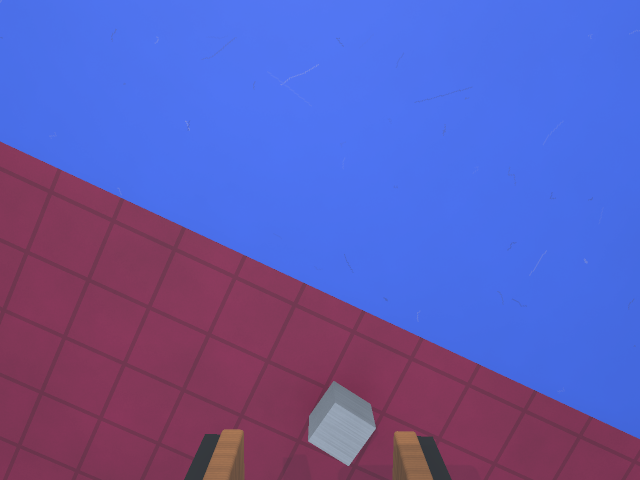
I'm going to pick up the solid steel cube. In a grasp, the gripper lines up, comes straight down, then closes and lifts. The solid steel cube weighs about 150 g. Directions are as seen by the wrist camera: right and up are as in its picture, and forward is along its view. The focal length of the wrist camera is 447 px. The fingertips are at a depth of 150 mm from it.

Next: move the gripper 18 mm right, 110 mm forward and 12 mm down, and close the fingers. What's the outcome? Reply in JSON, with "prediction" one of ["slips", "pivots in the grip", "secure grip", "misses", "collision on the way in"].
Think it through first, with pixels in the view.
Open fingertips: (307, 386) and (393, 387)
Their height above the table: 11 mm
Way in: clear.
The fingers overlap it by 16 mm from their tips.
They meet a corner or a slope.
That's too steep for friction to hold.
Answer: {"prediction": "slips"}

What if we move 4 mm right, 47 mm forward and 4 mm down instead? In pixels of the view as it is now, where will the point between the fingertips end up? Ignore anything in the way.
(326, 414)

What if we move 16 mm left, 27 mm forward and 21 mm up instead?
(277, 373)
